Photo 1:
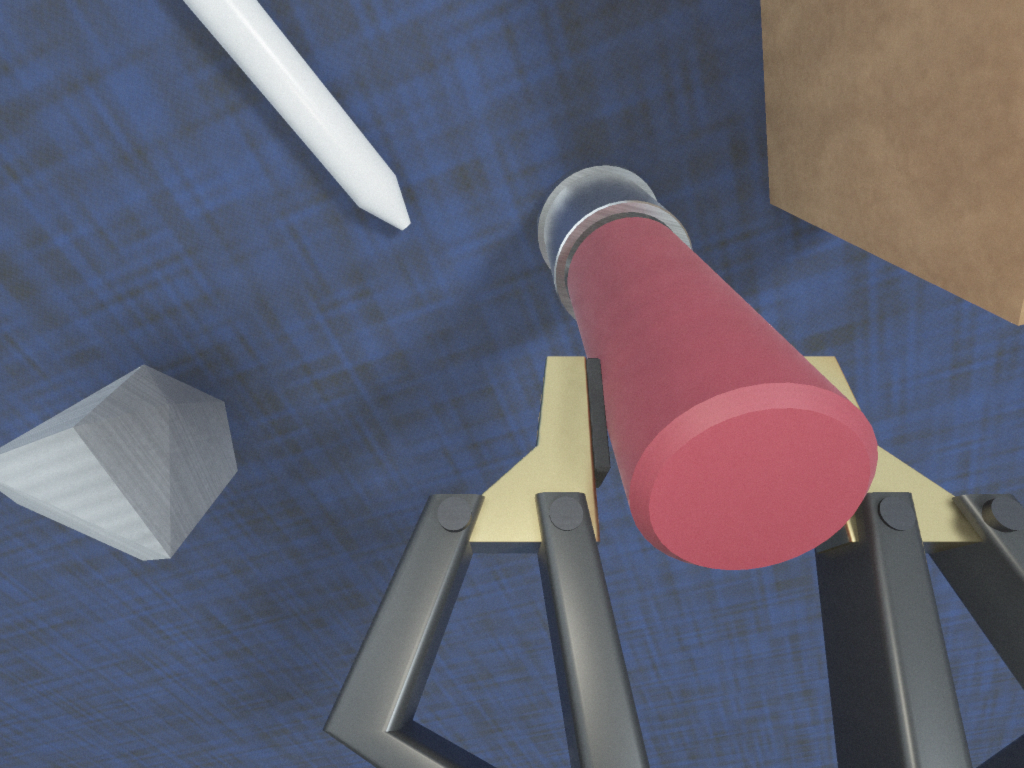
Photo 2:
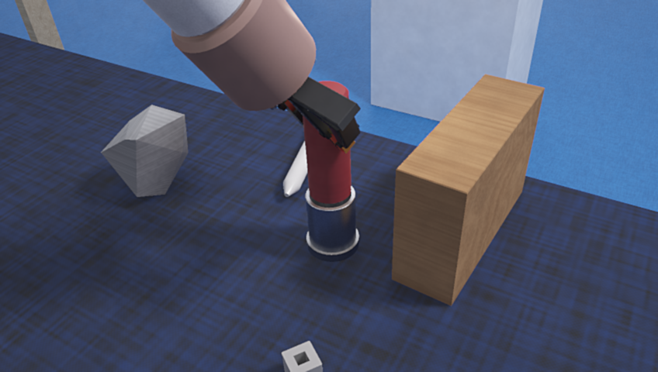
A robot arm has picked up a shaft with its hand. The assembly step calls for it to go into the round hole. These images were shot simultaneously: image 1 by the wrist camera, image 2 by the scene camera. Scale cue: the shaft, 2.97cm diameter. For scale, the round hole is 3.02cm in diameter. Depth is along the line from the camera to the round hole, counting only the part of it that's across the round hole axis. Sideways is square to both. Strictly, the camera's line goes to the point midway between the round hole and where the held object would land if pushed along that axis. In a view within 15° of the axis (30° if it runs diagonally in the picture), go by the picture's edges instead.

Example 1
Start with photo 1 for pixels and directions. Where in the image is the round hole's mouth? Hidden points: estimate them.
(623,272)

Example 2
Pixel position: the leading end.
(625,275)

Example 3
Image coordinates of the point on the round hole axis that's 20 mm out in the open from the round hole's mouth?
(640,302)

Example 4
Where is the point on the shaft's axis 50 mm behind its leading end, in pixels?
(683,372)

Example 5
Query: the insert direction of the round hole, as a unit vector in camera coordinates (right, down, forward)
[0.00, -0.51, 0.86]

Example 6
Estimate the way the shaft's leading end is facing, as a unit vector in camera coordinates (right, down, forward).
[0.00, -0.51, 0.86]

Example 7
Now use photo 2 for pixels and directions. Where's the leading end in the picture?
(330,192)

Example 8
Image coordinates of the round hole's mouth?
(330,194)

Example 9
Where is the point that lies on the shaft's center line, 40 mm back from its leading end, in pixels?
(327,145)

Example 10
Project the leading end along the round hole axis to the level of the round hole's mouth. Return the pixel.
(330,194)

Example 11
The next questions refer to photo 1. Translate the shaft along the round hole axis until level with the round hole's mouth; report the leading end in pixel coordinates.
(624,272)

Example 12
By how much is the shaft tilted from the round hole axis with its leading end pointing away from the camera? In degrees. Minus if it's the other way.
0
